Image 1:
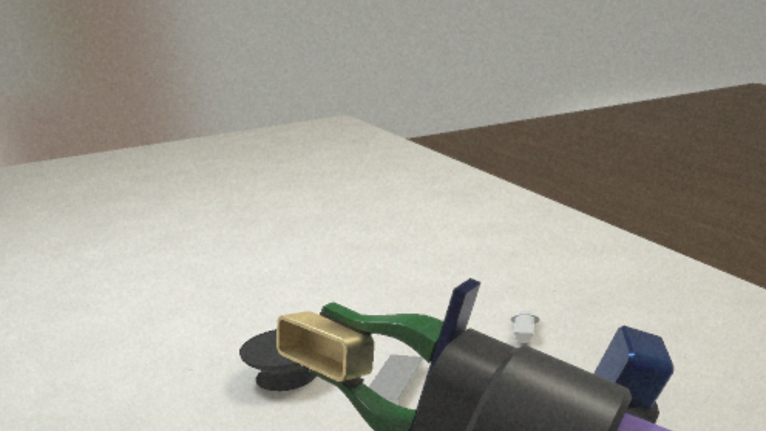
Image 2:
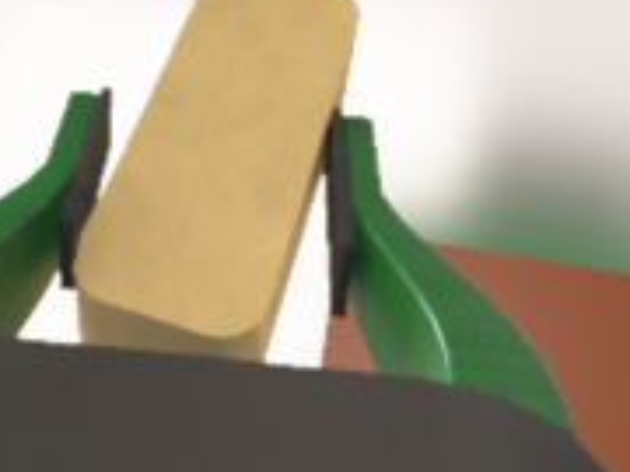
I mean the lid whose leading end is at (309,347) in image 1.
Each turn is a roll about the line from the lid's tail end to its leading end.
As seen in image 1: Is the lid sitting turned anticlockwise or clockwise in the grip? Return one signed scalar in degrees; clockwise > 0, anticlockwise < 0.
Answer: -13.3
